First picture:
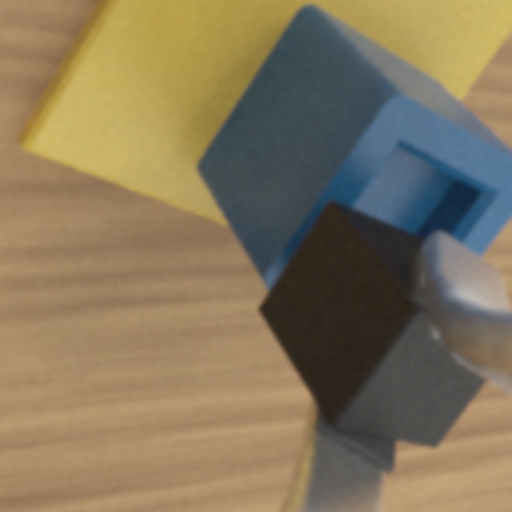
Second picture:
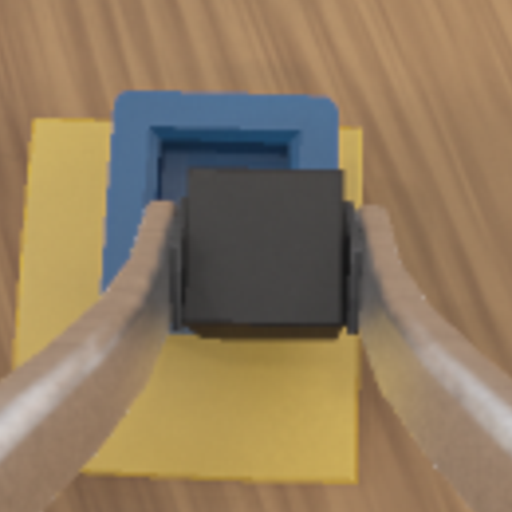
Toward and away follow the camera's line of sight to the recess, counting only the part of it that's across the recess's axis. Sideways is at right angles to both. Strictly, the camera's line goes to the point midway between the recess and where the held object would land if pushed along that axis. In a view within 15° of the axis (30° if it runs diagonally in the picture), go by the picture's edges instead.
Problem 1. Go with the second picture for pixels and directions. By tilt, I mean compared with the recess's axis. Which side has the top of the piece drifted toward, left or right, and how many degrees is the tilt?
Left, 2°
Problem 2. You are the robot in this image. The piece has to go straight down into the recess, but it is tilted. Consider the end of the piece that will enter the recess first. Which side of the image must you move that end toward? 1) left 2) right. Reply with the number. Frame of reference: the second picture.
1
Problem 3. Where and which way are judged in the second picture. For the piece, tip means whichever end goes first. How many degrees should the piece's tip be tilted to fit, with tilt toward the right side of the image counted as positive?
-2°
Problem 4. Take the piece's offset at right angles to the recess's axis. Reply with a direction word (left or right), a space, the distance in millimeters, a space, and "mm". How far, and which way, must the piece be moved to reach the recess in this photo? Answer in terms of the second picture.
left 7.7 mm
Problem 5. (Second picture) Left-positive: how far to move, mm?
7.7 mm
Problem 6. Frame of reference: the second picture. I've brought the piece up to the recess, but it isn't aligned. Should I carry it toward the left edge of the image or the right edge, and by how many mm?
The left edge, 7.7 mm
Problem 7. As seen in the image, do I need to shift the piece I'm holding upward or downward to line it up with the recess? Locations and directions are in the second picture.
upward
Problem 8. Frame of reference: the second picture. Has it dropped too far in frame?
Yes
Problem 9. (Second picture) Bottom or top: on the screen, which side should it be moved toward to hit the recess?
top
